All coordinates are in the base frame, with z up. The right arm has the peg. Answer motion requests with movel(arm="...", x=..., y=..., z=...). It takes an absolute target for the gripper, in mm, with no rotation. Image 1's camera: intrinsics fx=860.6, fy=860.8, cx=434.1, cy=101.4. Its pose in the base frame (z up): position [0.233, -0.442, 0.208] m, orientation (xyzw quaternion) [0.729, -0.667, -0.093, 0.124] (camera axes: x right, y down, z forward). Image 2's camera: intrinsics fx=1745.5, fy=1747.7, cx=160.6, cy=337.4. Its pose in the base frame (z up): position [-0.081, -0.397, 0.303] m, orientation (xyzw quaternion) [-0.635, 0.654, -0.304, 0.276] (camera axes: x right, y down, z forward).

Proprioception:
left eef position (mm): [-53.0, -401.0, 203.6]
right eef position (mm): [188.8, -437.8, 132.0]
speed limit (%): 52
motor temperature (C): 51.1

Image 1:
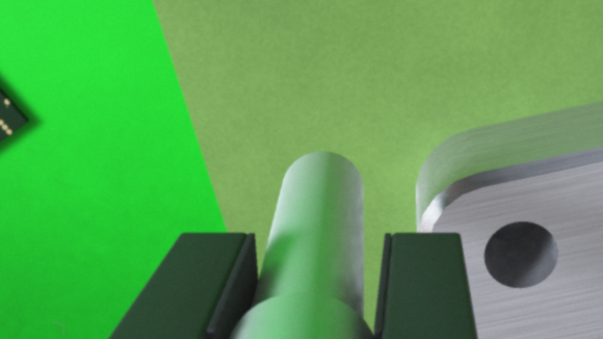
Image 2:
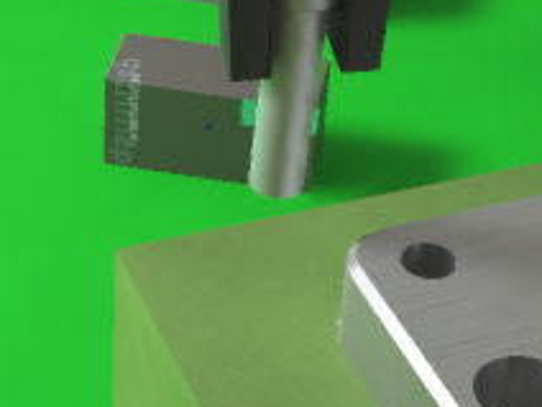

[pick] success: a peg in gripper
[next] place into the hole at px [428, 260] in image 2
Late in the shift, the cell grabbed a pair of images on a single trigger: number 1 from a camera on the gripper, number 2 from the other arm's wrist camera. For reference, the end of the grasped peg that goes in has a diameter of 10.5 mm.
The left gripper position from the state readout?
[-53.0, -401.0, 203.6]
